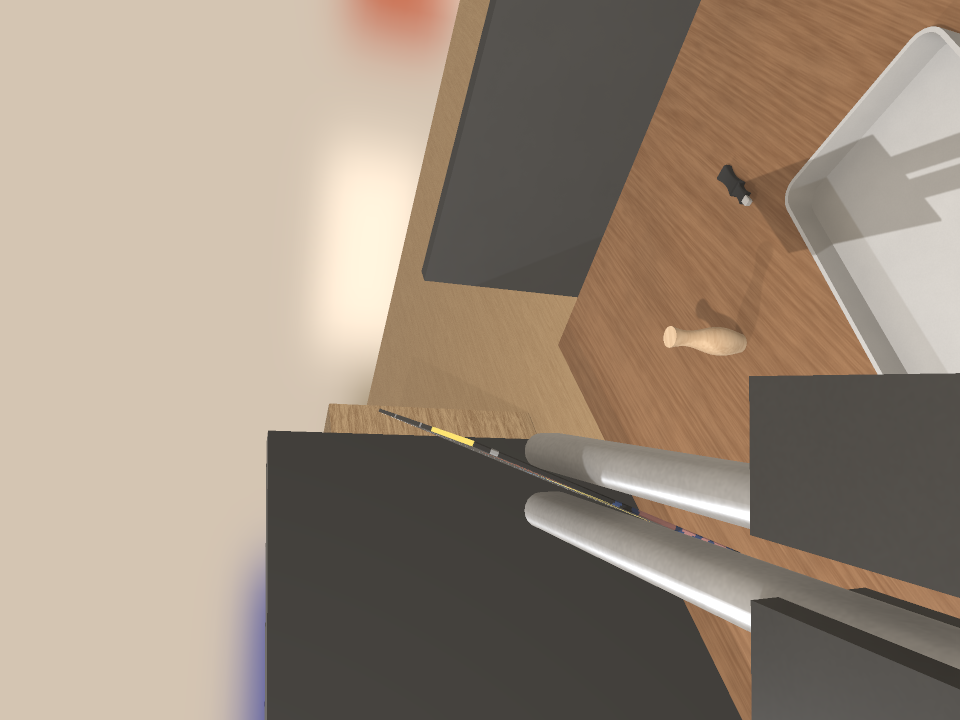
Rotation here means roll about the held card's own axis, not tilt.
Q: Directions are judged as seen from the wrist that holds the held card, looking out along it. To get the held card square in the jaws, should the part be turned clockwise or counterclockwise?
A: Counterclockwise
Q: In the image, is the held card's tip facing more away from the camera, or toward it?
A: Away
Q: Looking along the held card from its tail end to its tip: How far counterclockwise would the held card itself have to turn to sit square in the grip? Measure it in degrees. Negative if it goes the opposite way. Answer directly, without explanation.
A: 23
